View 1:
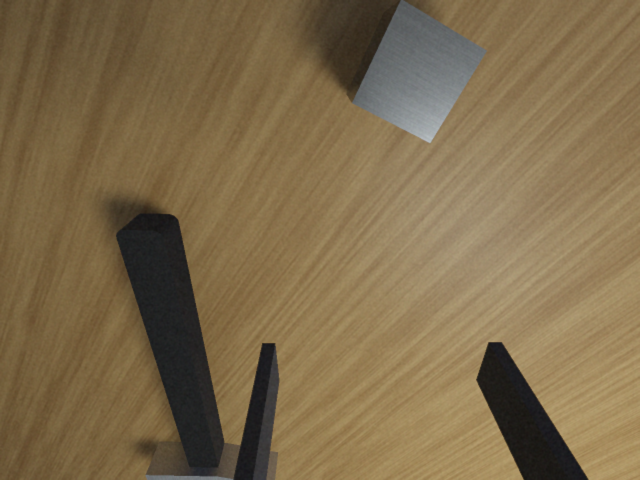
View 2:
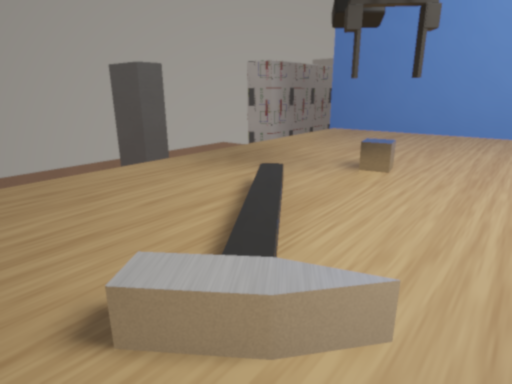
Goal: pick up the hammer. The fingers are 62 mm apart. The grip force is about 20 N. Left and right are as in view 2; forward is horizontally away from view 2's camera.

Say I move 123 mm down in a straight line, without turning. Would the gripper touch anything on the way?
Yes
